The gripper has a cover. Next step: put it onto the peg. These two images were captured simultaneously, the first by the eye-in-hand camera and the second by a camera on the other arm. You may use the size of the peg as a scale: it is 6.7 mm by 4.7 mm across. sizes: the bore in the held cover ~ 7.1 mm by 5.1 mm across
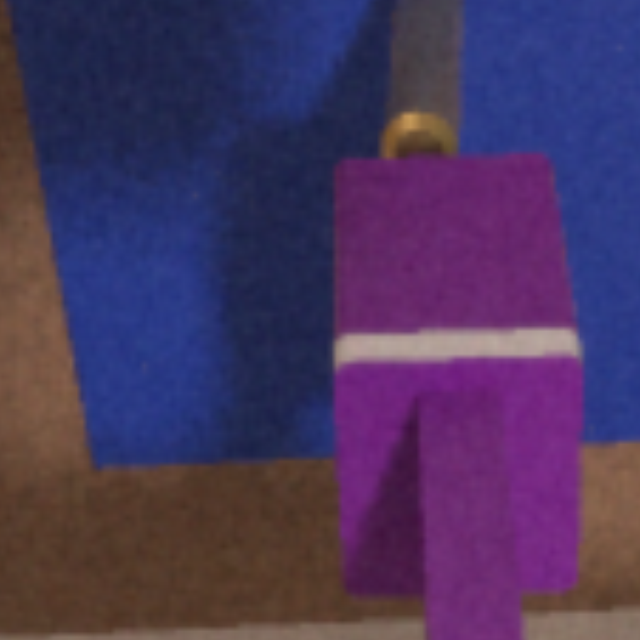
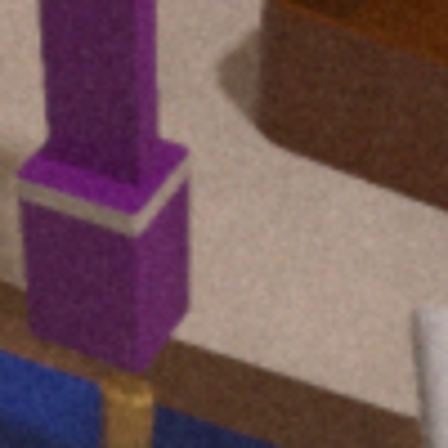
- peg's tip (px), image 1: (420,167)
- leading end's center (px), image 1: (444,268)
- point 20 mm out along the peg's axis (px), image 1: (410,320)
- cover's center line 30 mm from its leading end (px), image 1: (465,557)
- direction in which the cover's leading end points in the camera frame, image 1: [-0.03, -0.64, 0.77]
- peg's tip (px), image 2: (127,385)
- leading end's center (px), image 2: (110,321)
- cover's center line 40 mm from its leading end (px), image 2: (97,26)
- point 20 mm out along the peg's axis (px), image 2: (131,254)
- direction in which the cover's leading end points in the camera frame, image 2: [0.02, 0.68, 0.74]
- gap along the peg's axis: 10.8 mm
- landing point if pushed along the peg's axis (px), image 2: (109,389)
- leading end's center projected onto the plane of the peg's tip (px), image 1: (448,189)
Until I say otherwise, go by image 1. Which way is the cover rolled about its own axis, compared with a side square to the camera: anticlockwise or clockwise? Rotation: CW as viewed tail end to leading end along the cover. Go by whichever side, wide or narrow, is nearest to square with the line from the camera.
clockwise
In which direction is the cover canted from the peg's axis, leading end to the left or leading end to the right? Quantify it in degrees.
left, 3°
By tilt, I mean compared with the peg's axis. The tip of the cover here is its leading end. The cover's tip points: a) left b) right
a
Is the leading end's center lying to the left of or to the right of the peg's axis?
right
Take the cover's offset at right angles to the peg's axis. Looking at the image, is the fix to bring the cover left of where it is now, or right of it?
The fix is to bring it left.
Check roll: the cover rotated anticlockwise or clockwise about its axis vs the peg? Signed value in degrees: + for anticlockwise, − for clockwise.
-3
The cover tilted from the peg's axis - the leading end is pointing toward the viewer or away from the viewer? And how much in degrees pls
toward, 1°
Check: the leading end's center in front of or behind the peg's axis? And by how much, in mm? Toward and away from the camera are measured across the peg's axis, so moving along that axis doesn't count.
behind, 1.4 mm
